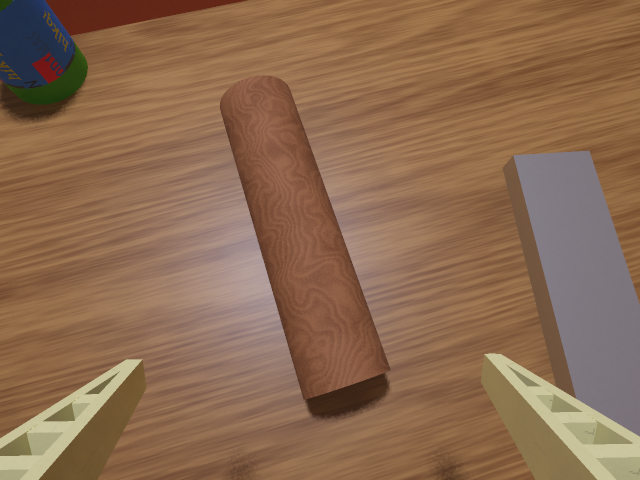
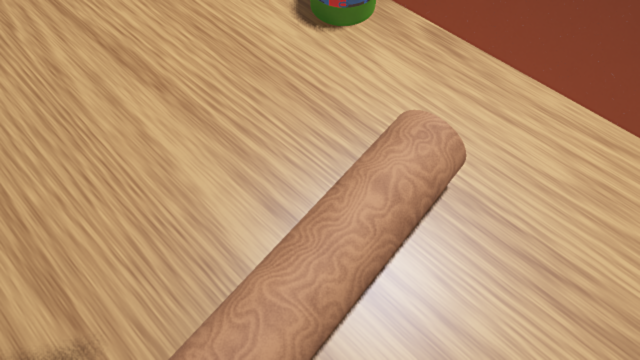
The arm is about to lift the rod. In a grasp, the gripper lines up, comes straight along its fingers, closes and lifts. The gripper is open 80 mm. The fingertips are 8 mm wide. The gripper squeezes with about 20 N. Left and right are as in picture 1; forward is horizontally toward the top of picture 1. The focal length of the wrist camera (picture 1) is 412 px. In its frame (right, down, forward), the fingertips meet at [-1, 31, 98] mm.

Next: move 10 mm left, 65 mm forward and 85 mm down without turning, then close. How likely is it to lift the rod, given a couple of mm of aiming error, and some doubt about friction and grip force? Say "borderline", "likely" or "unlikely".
borderline
